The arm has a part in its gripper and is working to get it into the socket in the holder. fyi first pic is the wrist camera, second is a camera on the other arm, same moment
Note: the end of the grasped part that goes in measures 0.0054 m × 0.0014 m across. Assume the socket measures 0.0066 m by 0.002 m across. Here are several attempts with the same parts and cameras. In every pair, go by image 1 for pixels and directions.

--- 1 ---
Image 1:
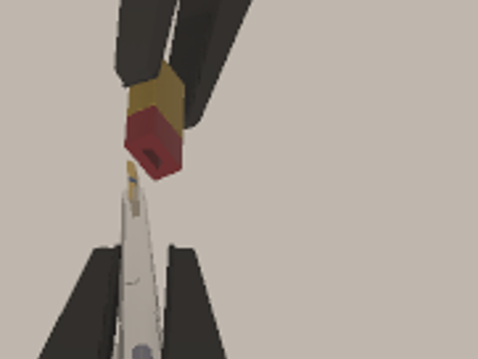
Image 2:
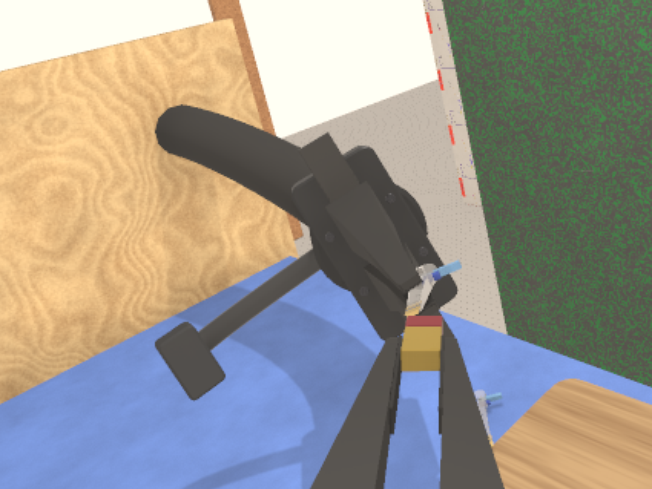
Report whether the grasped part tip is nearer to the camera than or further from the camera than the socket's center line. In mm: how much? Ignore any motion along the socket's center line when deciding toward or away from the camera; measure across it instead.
2 mm nearer
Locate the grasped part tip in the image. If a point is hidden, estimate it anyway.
(132, 169)
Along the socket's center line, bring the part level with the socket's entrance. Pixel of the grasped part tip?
(134, 147)

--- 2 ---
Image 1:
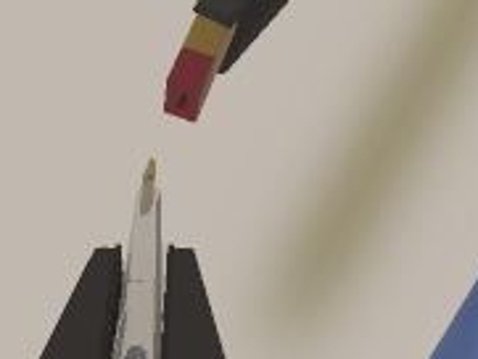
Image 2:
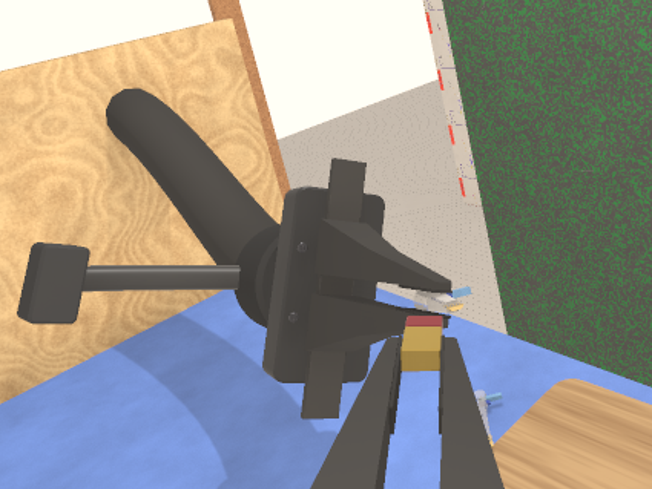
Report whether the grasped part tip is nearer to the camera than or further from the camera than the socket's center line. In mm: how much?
10 mm further
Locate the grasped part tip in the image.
(150, 167)
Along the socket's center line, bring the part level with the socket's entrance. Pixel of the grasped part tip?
(167, 127)
